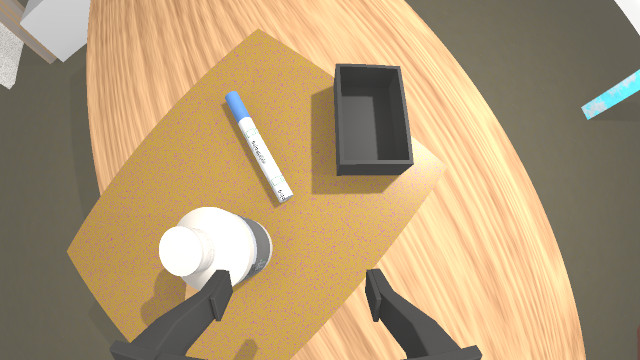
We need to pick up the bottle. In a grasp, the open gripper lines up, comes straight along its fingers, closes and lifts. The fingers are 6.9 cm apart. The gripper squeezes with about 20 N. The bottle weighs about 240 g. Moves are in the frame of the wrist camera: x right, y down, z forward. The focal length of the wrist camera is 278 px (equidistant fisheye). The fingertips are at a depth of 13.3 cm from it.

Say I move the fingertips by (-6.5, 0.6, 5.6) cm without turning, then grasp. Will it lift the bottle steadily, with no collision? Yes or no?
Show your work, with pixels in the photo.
Open fingertips: (176, 256) and (261, 260)
Their height above the table: 8.9 cm
Way in: clear.
The fingers overlap it by 3.2 cm from their tips.
Width at the pads: 6.0 cm
Once gripped, the pads press on it head-on.
Weight: about 240 g
Center of mass: (226, 248)
The pads can hold that.
Answer: Yes

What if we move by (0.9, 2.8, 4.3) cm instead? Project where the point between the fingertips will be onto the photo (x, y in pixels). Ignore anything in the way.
(315, 298)

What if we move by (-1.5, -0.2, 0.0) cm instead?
(268, 278)

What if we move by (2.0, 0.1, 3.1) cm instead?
(333, 267)

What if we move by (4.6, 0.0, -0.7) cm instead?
(389, 286)
